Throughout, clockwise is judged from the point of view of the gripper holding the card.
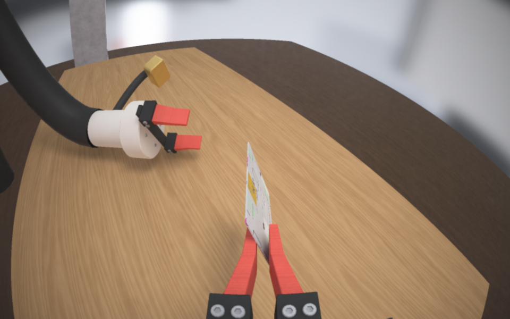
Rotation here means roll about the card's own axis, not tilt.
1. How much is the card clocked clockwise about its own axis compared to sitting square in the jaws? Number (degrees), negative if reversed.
-17
